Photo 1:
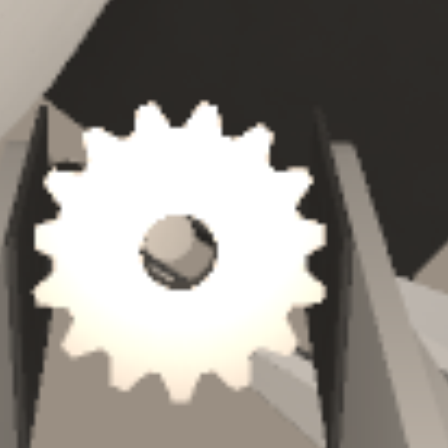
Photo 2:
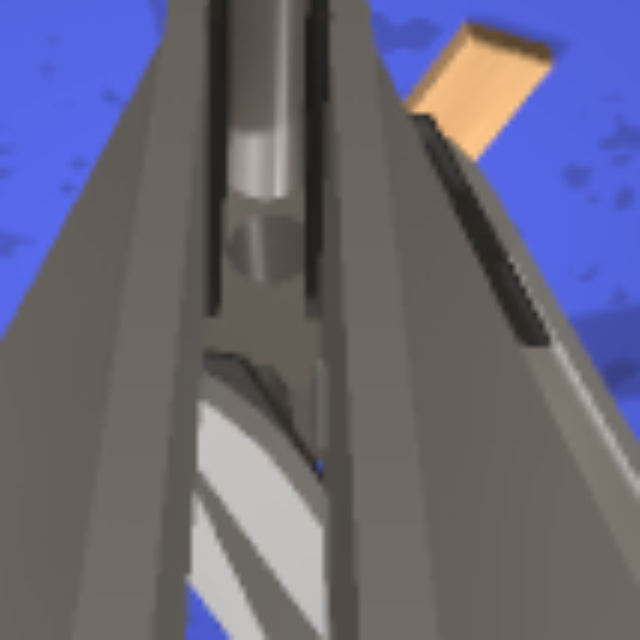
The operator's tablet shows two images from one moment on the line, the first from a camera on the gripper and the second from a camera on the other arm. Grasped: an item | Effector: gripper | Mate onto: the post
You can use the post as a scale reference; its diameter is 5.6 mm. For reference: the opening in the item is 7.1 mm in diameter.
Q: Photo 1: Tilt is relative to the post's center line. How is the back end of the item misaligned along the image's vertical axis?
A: Tilted up
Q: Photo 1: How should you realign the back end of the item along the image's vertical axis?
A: Tilt it down
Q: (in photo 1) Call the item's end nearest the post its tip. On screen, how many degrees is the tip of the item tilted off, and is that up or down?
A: 2.9°, down
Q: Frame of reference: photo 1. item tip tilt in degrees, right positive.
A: 11.6
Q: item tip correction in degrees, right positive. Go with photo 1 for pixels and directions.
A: -11.6
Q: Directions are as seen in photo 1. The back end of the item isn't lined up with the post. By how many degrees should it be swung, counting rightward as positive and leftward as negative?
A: +11.6°
